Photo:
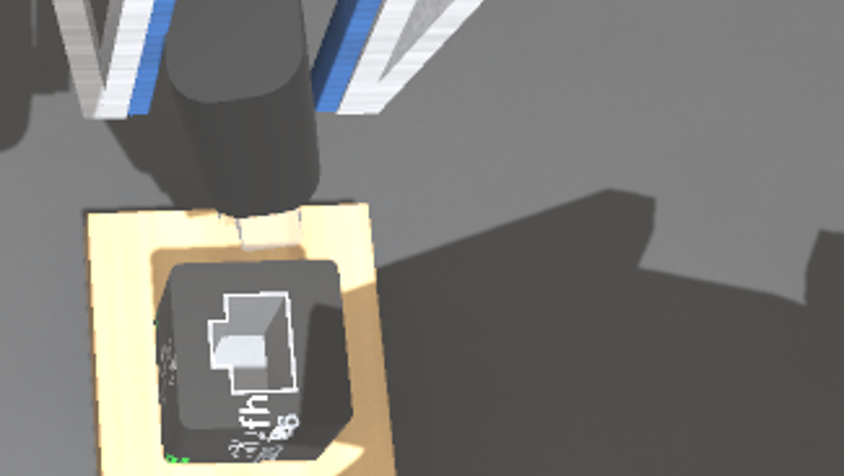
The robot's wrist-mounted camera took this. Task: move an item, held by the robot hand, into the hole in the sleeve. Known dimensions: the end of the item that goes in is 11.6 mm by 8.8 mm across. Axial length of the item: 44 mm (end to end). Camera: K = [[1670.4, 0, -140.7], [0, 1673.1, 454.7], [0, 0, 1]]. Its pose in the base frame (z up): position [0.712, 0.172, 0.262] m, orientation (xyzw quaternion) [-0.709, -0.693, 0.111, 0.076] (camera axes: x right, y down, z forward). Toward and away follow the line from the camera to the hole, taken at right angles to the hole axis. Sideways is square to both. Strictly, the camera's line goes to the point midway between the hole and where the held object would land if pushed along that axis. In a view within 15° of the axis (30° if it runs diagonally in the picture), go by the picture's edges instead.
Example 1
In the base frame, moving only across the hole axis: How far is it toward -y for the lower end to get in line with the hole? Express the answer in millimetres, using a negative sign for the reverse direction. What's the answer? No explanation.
-1.9

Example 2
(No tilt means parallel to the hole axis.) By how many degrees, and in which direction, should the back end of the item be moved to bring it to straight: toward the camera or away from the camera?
9°, away from the camera

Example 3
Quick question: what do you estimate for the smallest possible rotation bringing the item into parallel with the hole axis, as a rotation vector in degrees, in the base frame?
[-15, -2, 0]

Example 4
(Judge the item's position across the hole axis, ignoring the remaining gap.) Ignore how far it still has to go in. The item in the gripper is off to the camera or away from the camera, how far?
Away from the camera, 7.9 mm.

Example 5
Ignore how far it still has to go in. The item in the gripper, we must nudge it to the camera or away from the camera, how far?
To the camera, 7.9 mm.

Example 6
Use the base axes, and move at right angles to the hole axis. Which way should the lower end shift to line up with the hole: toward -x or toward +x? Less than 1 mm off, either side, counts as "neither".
+x

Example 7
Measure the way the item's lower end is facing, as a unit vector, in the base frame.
[-0.03, 0.25, -0.97]

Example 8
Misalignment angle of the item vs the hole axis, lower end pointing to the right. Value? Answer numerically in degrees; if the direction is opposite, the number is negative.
12

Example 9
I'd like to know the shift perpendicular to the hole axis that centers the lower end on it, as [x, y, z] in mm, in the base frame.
[10.1, 1.9, 0.0]
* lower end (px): [269, 200]
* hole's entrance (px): [260, 342]
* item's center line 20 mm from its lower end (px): [254, 130]
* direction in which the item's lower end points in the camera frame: [0.30, 0.22, 0.93]
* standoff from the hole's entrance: 20.5 mm
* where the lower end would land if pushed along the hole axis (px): [238, 267]
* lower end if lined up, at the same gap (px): [292, 283]
